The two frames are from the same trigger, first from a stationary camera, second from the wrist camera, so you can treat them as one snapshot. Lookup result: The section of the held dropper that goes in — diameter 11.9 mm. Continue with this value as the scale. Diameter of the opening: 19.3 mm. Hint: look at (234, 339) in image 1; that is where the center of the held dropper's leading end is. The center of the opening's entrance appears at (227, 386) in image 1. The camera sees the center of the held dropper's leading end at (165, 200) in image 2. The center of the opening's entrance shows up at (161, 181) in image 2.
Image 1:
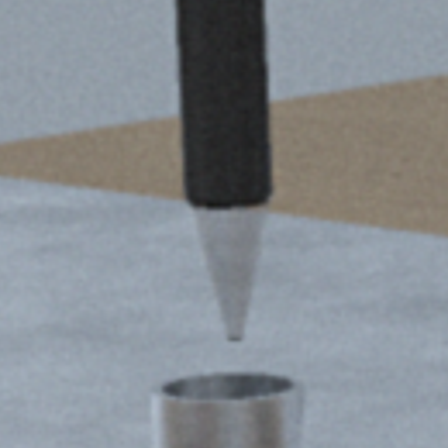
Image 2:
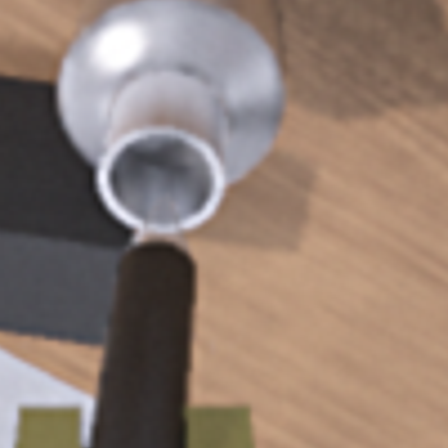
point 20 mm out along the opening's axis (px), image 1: (221, 251)
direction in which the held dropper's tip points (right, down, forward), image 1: [0.06, 0.99, 0.13]
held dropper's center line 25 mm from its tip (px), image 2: (155, 288)
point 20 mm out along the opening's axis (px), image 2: (152, 245)
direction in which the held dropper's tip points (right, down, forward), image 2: [0.09, -0.46, 0.88]
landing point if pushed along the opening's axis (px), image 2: (168, 179)
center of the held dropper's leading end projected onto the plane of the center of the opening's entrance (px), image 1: (237, 386)
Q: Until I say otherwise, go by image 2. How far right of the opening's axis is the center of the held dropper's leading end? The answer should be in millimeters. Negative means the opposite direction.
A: 1.3
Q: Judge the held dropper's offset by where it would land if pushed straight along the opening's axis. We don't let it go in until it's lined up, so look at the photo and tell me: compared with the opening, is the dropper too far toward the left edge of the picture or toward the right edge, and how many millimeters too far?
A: Toward the right edge, 1.3 mm
